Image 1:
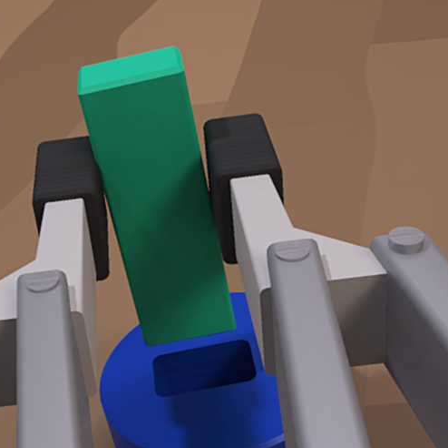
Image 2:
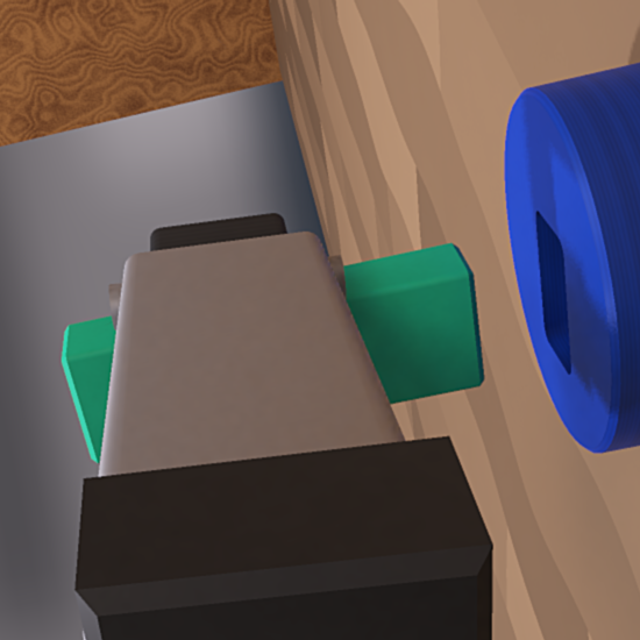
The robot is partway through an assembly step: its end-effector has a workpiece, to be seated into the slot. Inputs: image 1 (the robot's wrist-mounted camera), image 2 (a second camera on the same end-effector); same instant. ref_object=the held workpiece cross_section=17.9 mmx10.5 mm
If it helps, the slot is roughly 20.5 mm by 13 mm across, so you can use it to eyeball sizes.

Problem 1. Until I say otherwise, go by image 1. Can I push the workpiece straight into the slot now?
Yes. It's lined up and straight, so push it straight in.
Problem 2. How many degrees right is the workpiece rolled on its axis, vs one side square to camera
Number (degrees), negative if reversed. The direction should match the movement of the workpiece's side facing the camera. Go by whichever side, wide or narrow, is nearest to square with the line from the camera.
-3
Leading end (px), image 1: (188, 324)
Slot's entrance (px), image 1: (203, 367)
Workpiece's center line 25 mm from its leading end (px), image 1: (164, 219)
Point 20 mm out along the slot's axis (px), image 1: (184, 288)
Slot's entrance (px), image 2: (553, 293)
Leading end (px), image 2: (471, 313)
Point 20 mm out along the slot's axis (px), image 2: (406, 323)
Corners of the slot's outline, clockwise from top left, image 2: (534, 205), (563, 243), (572, 380), (544, 336)
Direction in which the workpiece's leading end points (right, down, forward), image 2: [0.97, -0.20, -0.11]
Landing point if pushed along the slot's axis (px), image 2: (552, 296)
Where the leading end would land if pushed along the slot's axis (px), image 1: (199, 366)
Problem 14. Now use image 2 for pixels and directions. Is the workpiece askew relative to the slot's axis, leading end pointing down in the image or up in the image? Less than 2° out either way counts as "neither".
neither
